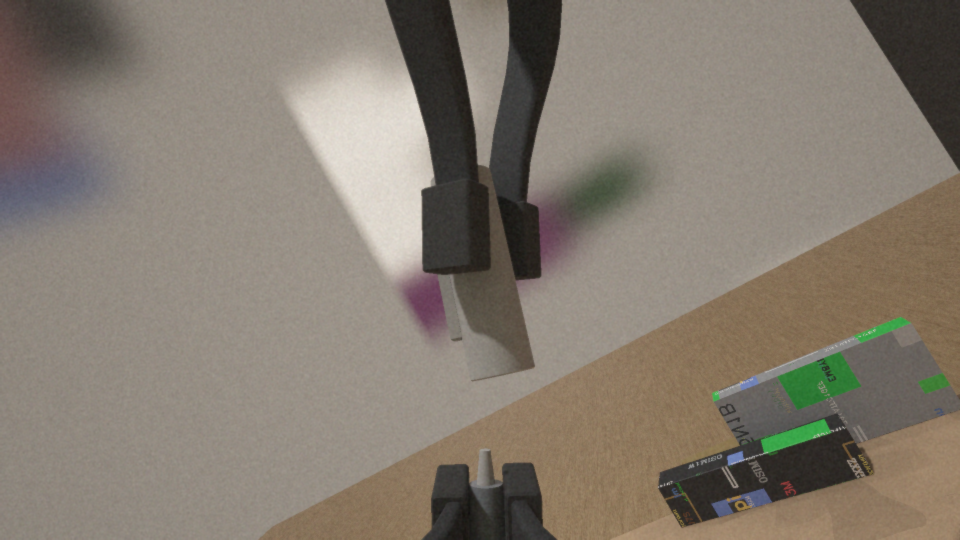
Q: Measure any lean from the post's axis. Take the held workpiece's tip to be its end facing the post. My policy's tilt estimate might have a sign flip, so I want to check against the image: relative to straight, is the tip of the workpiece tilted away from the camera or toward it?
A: The tip is tilted toward the camera.

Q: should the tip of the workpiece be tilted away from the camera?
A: yes

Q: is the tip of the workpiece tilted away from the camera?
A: no

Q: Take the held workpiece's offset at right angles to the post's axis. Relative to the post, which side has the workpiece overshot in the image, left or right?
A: Right

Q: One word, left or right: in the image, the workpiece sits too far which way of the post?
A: right

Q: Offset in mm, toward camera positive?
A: 15 mm

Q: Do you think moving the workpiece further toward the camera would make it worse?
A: Yes

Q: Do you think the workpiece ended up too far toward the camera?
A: Yes

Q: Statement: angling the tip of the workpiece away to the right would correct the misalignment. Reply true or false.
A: false

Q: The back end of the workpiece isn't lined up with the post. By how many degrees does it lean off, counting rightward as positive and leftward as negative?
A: -10°
